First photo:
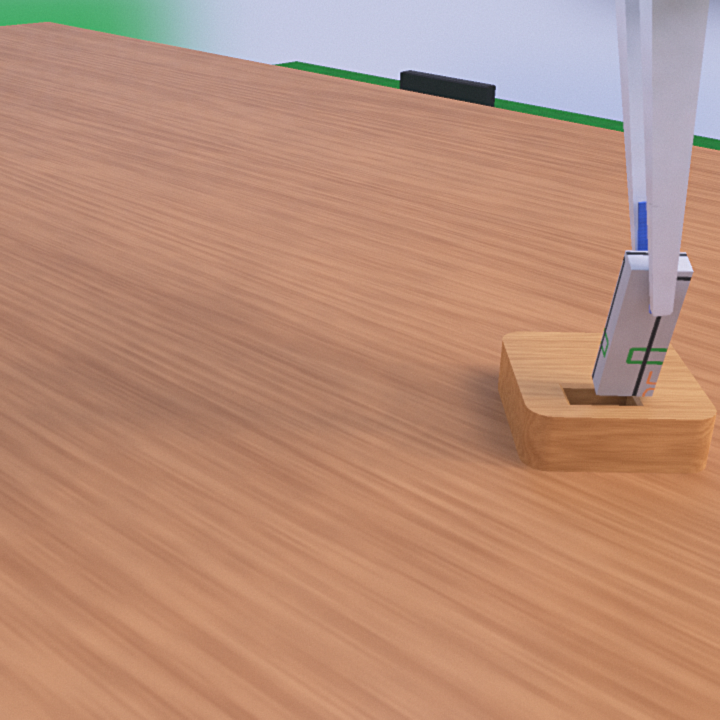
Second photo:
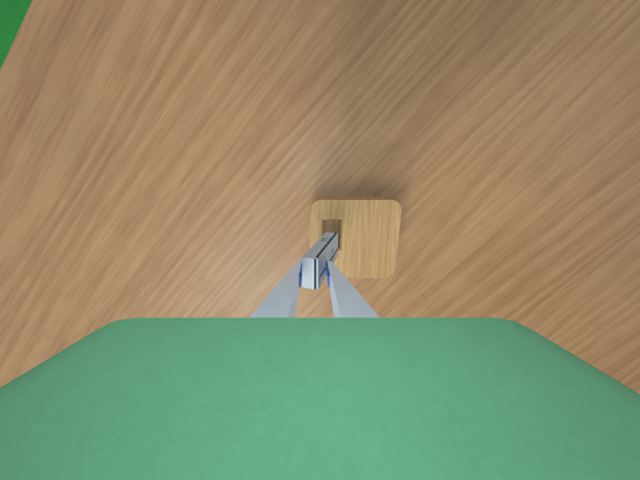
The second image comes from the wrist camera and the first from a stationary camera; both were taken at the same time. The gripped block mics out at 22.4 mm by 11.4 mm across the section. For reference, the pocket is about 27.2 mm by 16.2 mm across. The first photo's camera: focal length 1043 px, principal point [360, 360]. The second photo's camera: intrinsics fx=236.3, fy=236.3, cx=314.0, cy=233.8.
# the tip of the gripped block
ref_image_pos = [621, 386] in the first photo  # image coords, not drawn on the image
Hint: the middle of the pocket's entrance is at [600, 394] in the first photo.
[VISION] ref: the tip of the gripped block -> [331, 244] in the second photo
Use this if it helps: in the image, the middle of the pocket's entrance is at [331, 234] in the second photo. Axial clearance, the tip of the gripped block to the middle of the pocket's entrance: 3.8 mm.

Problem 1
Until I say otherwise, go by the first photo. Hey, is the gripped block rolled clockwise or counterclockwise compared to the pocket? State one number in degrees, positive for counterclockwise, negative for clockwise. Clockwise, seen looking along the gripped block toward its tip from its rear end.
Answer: 0.0
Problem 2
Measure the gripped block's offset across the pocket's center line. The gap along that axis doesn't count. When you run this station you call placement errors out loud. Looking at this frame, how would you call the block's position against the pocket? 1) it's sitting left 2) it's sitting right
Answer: 2
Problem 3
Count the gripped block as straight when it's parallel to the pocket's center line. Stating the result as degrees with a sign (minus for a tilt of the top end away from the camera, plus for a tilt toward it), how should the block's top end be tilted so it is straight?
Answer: -16.6°
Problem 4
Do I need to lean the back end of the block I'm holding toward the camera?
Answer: No.
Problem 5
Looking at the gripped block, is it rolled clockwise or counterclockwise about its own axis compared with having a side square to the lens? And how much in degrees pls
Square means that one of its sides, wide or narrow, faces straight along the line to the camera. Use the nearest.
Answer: Counterclockwise, 22.0°
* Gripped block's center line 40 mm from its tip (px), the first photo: [644, 310]
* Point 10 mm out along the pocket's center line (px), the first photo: [603, 372]
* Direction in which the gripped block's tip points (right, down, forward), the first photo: [-0.05, 0.73, 0.68]
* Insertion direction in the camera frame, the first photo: [-0.03, 0.90, 0.43]
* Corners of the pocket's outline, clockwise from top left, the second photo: [323, 220], [340, 220], [340, 248], [322, 248]
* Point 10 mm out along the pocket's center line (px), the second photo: [332, 238]
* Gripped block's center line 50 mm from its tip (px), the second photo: [315, 265]
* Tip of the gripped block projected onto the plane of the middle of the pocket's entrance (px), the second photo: [331, 243]
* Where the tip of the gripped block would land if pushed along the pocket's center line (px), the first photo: [620, 394]
